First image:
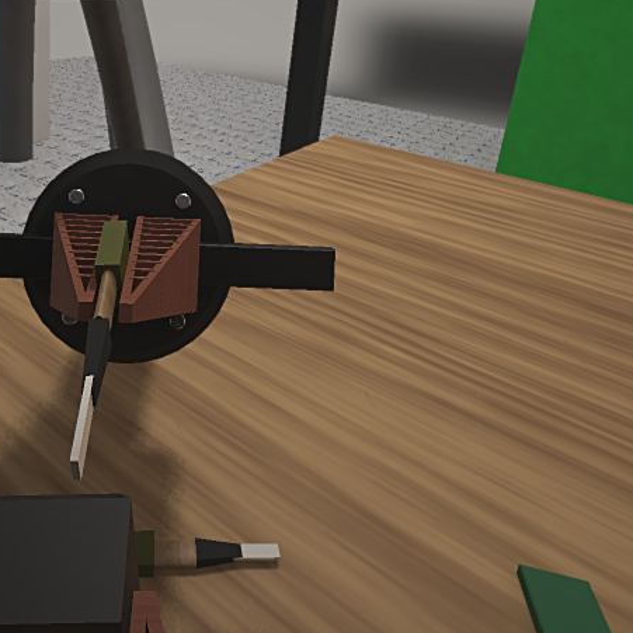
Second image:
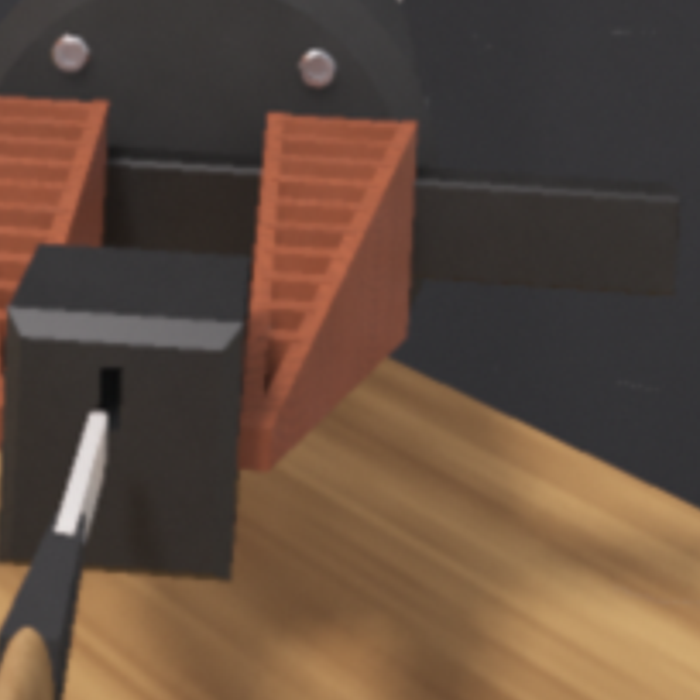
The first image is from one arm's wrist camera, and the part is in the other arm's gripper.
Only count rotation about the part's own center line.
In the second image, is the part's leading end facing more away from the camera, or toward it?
away
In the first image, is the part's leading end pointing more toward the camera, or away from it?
toward
